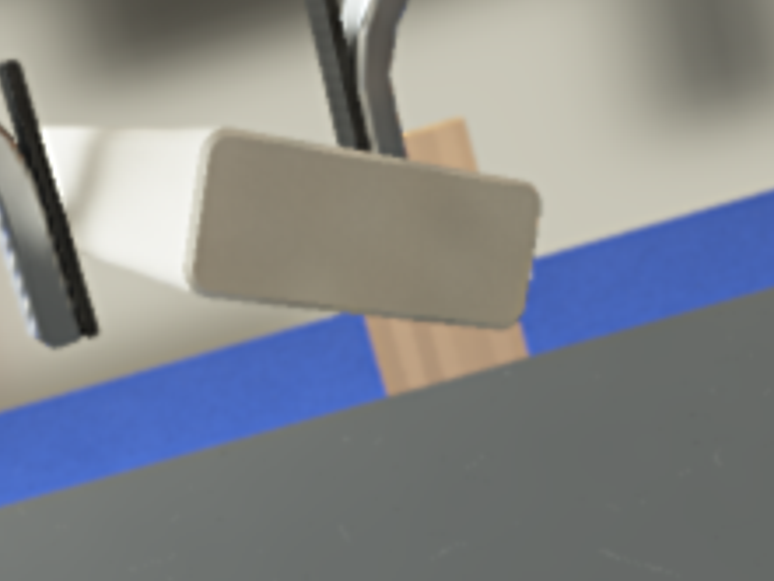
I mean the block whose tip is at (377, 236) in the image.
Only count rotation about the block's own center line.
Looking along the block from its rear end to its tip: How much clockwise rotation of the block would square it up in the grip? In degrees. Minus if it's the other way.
25
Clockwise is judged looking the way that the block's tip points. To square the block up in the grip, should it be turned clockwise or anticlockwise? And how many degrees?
clockwise, 25 degrees
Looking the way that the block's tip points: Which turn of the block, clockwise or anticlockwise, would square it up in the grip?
clockwise
